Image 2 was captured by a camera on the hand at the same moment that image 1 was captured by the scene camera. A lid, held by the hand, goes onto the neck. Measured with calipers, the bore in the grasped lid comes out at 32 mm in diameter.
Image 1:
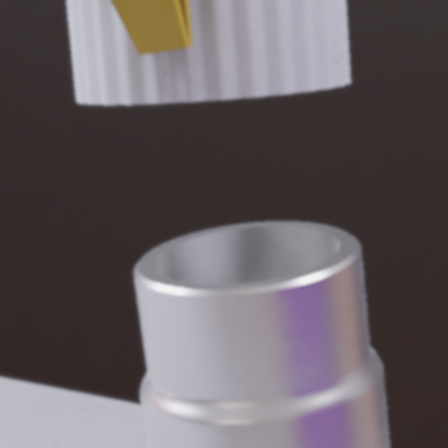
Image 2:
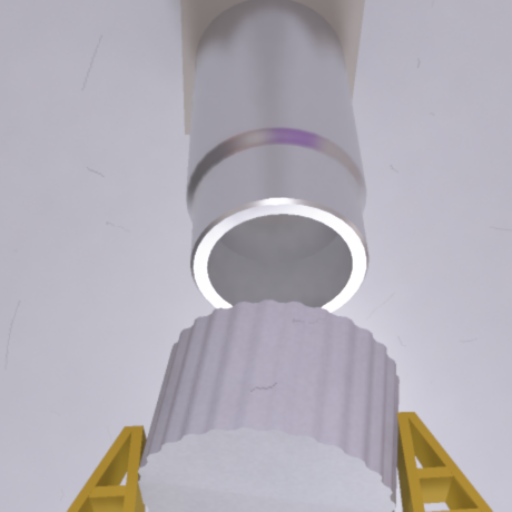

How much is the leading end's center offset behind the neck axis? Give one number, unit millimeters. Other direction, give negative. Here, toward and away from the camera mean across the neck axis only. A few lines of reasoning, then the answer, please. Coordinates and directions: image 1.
Image 1: leading end at (214, 91), neck at (246, 254)
Image 2: leading end at (284, 378), neck at (280, 268)
Let g be the gap along the axis, d the offset away from image 1's camera, and s the offset to the right in image 1
s ≈ -1.8 mm
In image 1 it looks 21.6 mm out along the axis: 0.96 g + 0.29 d = 21.6
In image 2 it looks -0.3 mm across the axis (right is positive): -0.96 d - 0.26 s = -0.3
Solving: g = 22.3 mm, d = 0.8 mm
=> 0.8
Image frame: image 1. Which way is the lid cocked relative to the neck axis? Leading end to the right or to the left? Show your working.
Leading end at (214, 91)
10 mm back along its center line: (207, 13)
If it were straight, that would be at (204, 14)
The difference has a component of 3.2 px to the right
At about 7.68 px/mm, that's 3.2 / 7.68 = 0.4 mm
Its rear end leans asin(0.4 / 10) = 2° that way, so its leading end points to the left
=> left
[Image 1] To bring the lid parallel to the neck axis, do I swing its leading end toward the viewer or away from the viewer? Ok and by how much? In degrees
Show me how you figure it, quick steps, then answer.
If it were straight, the lid would be seen about 78° from end-on
It's seen about 87° from end-on
Its rear end leans 87 - 78 = 9° away from the viewer, so its leading end points toward the viewer
=> away, 9°
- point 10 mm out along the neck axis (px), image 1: (238, 182)
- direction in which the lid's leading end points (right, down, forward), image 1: [0.07, 0.96, 0.28]
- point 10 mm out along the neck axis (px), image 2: (282, 311)
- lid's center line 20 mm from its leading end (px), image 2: (267, 491)
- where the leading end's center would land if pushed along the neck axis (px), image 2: (279, 276)
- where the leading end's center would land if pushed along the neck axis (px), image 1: (233, 254)
